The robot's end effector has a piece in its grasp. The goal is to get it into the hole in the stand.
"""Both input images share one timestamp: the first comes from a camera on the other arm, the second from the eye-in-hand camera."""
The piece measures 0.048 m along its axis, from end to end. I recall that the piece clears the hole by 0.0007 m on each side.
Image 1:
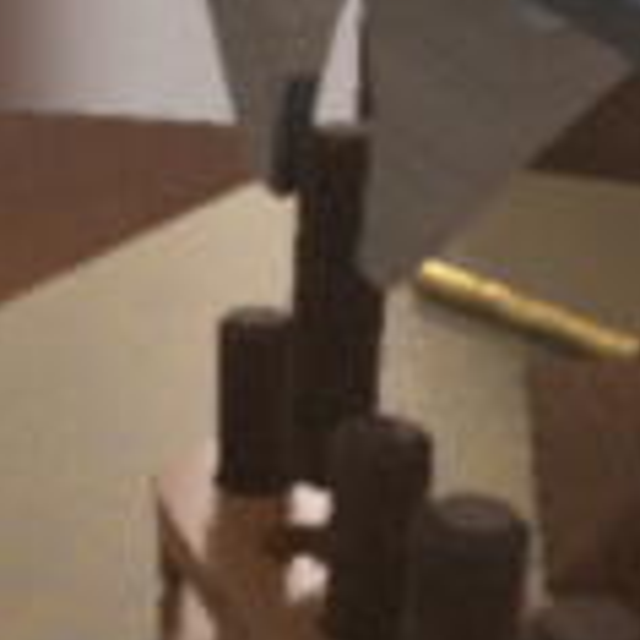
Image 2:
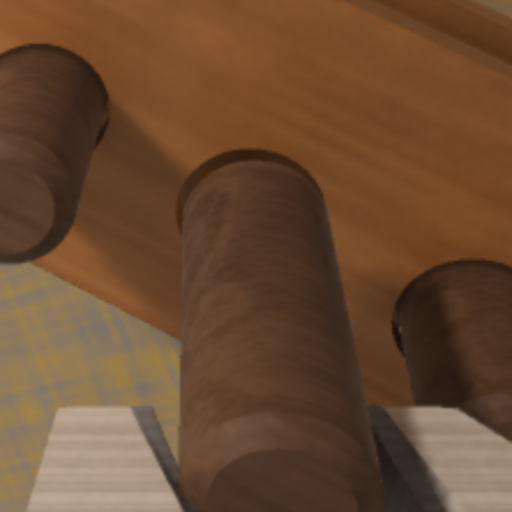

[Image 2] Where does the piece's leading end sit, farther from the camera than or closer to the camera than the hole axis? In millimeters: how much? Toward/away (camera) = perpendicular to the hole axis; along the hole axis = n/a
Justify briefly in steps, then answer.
Image 2: leading end at [253, 215], hole at [249, 213]
Image 1: leading end at [328, 478], hole at [308, 544]
Let g be the gap along the axis, d the offset away from image 2's camera, and s the offset to the right in image 2
s ≈ 0.4 mm
In image 2 it looks 0.2 mm out along the axis: 0.39 g + 0.92 d = 0.2
In image 1 it looks 9.0 mm out along the axis: 0.89 g - 0.36 d - 0.29 s = 9.0
Solving: g = 8.8 mm, d = -3.5 mm
So: closer, 3.5 mm

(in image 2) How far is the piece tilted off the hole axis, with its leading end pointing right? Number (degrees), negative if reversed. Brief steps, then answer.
Leading end at [253, 215]
30 mm back along its center line: [268, 373]
If it were straight, that would be at [253, 371]
The difference has a component of 14.7 px right
At about 14.6 px/mm, that's 14.7 / 14.6 = 1.0 mm
Its back end leans asin(1.0 / 30) = 2° that way, so its leading end points left
So: -2
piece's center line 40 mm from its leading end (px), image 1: [345, 189]
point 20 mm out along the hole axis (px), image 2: [248, 302]
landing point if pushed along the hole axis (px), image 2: [253, 180]
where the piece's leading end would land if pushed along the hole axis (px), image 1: [326, 536]

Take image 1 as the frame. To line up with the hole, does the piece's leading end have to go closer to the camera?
yes
